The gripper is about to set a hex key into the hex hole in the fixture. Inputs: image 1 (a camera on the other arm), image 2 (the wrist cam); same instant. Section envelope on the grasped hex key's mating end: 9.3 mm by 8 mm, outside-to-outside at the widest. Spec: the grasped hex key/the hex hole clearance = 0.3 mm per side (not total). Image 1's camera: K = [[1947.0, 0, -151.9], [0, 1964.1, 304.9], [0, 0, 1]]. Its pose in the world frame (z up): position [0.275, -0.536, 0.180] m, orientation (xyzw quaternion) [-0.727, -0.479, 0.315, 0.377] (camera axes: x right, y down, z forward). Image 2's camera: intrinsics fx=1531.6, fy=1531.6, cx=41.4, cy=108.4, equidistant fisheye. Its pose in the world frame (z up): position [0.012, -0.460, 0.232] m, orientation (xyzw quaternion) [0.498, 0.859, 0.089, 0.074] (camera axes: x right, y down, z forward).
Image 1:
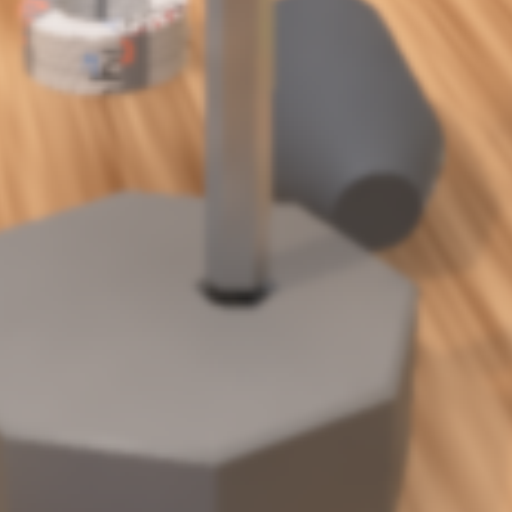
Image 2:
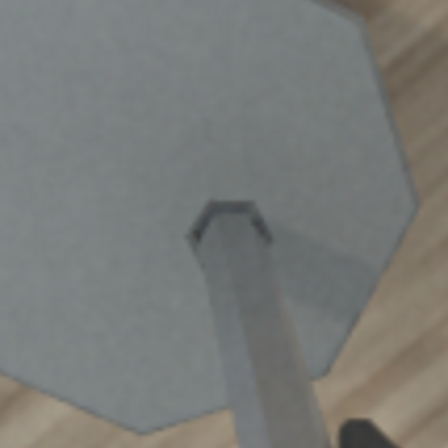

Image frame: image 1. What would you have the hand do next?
Twist the hex key 5 degrees clockwise, as seen from its tail end. Then push it straight in.
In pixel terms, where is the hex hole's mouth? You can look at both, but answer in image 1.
(236, 287)
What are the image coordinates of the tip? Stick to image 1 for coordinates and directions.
(236, 279)
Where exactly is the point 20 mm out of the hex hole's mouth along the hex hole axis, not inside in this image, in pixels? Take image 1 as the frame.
(237, 164)
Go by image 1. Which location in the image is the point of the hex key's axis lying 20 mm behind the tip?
(237, 155)
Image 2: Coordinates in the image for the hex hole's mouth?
(229, 237)
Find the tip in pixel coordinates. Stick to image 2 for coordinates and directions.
(231, 240)
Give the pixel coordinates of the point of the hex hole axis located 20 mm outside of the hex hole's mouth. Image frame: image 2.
(241, 286)
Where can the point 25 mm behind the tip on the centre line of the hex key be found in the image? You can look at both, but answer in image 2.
(247, 303)
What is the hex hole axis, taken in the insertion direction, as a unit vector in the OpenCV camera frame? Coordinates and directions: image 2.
[0.04, -0.23, 0.97]
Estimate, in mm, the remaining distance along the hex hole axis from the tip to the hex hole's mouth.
1.3 mm
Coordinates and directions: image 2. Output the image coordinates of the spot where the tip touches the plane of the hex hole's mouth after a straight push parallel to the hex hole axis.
(230, 238)
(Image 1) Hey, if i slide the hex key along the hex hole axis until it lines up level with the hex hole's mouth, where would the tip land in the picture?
(236, 286)
